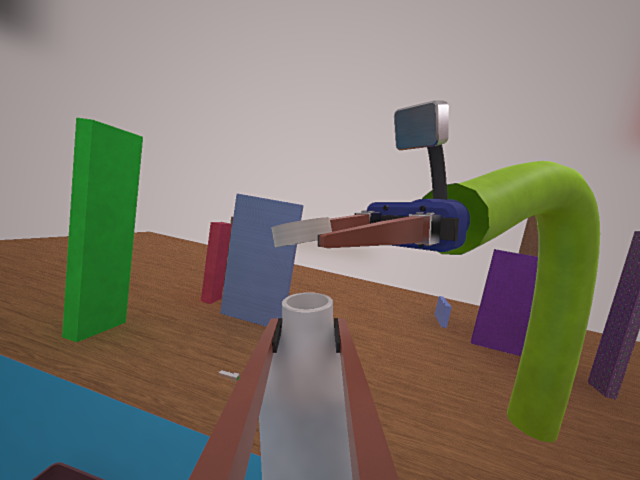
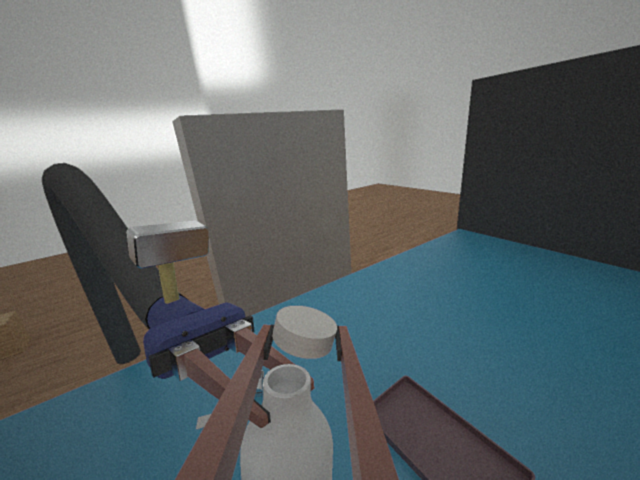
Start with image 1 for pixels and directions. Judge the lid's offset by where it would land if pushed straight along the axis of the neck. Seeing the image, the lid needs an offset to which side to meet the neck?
The right
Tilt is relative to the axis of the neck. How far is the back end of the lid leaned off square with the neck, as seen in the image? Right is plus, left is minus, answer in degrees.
-9°
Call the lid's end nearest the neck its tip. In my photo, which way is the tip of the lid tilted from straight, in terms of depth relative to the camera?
Toward the camera
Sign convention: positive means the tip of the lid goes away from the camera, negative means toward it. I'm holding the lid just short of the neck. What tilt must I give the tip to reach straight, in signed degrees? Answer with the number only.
9
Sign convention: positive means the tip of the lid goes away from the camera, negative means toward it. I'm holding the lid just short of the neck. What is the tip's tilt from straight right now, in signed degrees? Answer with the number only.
-9
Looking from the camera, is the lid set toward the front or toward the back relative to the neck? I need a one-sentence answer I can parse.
It is set toward the back.
